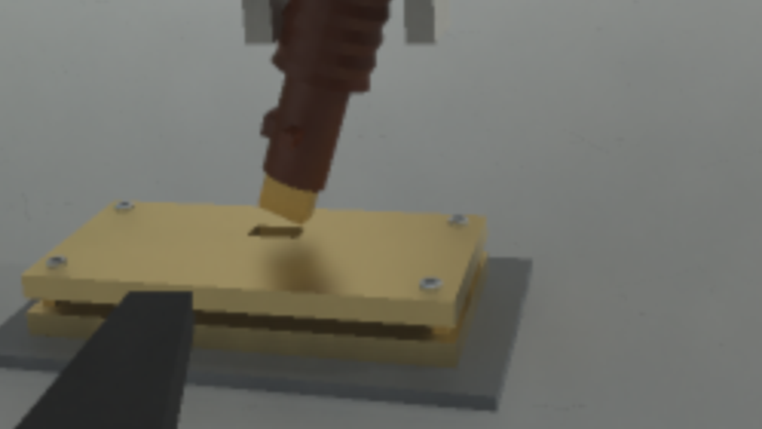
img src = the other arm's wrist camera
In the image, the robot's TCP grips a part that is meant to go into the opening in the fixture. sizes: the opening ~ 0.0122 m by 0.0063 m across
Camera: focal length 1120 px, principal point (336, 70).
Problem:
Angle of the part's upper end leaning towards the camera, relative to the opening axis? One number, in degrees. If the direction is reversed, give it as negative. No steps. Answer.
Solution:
7
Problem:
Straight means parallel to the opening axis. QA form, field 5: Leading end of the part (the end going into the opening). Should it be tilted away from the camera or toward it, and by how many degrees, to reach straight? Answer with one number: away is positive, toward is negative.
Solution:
-7°
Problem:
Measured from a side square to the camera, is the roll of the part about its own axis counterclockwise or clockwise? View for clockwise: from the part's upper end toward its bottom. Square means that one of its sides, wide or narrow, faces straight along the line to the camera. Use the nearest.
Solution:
Clockwise
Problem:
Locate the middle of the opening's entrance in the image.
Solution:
(276, 231)
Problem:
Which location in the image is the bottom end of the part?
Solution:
(284, 211)
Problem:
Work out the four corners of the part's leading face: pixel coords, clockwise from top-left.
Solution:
(257, 206), (268, 198), (311, 217), (301, 225)
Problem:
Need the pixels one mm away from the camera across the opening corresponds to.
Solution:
1.7
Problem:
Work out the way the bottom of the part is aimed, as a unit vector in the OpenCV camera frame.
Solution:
[-0.24, 0.91, 0.33]
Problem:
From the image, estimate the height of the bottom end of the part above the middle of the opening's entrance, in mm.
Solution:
5.0 mm
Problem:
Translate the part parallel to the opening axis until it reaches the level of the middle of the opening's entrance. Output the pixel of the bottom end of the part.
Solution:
(286, 232)
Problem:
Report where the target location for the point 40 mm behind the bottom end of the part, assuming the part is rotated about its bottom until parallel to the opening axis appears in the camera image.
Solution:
(270, 36)
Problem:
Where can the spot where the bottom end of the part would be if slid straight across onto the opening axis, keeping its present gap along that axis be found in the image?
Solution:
(274, 211)
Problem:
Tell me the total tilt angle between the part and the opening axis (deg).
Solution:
18°
